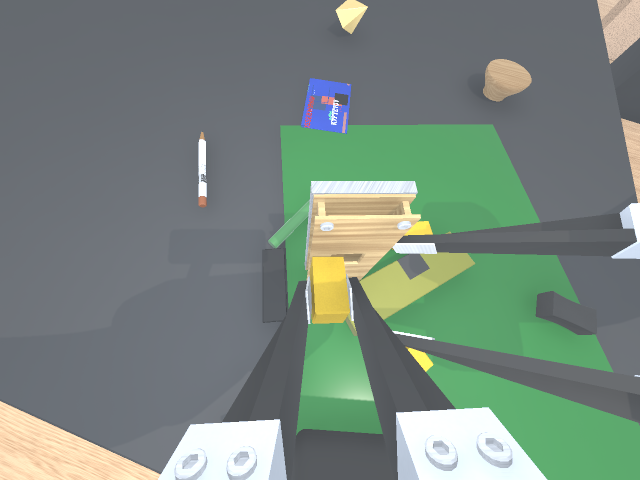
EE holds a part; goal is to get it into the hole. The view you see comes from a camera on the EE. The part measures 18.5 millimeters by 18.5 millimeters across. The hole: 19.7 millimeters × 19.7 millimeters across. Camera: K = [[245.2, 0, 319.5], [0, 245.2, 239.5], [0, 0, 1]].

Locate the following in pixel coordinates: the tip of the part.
(325, 263)
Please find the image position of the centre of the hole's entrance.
(345, 259)
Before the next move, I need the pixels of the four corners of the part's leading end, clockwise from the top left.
(313, 256), (341, 256), (336, 269), (310, 269)
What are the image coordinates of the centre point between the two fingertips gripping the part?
(328, 289)
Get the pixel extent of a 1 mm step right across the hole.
1.6
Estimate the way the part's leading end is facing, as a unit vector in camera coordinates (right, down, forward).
[-0.06, -0.83, 0.56]
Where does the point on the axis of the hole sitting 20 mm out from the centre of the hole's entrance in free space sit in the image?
(349, 290)
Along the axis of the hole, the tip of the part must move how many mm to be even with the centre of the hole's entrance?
2.7 mm
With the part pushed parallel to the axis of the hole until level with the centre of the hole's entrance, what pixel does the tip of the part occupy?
(325, 259)
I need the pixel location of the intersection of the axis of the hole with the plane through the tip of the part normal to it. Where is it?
(346, 263)
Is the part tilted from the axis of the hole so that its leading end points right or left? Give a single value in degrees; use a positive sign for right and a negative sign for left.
-1.4
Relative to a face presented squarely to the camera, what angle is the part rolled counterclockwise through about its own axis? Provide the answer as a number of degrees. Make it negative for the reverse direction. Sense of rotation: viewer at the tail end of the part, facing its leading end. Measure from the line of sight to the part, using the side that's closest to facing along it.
-10.4
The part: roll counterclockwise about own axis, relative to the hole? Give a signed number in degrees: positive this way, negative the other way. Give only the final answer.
-2.9
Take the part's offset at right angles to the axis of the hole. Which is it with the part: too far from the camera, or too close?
Too close to the camera, 3.9 mm.
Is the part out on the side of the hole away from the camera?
No
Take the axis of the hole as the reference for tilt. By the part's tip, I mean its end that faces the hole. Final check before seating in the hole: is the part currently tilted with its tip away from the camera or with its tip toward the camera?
It is tilted with its tip 11.4° away from the camera.
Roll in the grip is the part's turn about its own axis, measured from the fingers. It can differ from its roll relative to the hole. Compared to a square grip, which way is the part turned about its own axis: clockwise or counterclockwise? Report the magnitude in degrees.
Clockwise, 10.1 degrees
